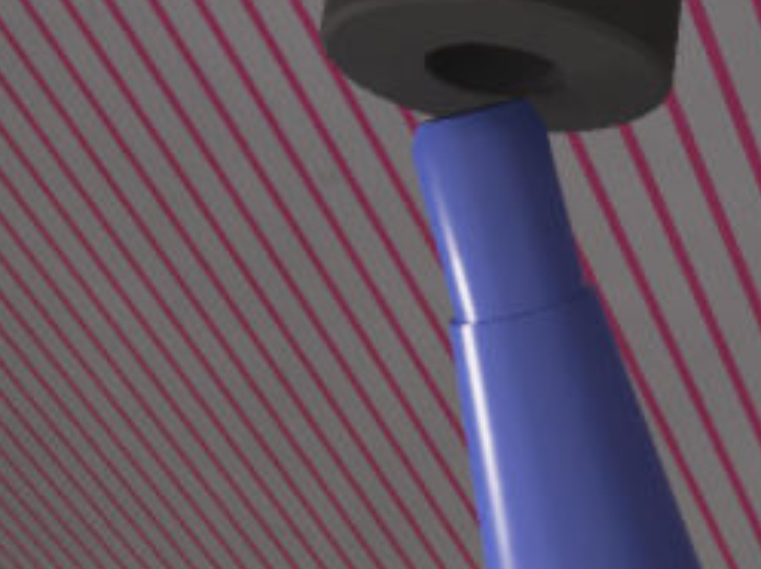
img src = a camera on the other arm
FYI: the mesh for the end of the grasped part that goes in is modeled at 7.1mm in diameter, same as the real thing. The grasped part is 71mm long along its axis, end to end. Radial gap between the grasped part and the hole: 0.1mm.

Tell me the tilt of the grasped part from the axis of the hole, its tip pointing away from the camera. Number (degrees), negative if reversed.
-22

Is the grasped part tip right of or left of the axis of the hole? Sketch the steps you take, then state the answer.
Tip at [471, 111], hole at [496, 72]
Gap along the axis ≈ 1.6 mm
Pushed straight in, it lands at [475, 81]
Its miss has a component of 20.2 px left
Scale that way ≈ 19.42 px/mm
Offset = 20.2 / 19.42 = 1.0 mm
Answer: Left

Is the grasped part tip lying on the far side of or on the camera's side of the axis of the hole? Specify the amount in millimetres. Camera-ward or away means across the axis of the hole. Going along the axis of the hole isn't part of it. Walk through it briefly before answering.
Tip at [471, 111], hole at [496, 72]
Gap along the axis ≈ 1.6 mm
Pushed straight in, it lands at [475, 81]
Its miss has a component of 11.5 px away from the camera
Scale that way ≈ 6.88 px/mm
Offset = 11.5 / 6.88 = 1.7 mm
Answer: Far side, 1.7 mm

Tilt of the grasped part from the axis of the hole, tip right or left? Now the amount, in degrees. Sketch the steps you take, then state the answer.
Tip at [471, 111]
20 mm back along its center line: [566, 472]
If it were straight, that would be at [421, 488]
The difference has a component of 145.6 px right
At about 19.26 px/mm, that's 145.6 / 19.26 = 7.6 mm
Its back end leans asin(7.6 / 20) = 22° that way, so its tip points left
Answer: Left, 22 degrees
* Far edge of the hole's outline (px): [493, 97]
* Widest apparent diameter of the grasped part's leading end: 111 px
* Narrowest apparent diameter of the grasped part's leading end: 5 px
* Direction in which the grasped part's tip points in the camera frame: [-0.23, -0.95, -0.21]
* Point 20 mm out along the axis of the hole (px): [447, 453]
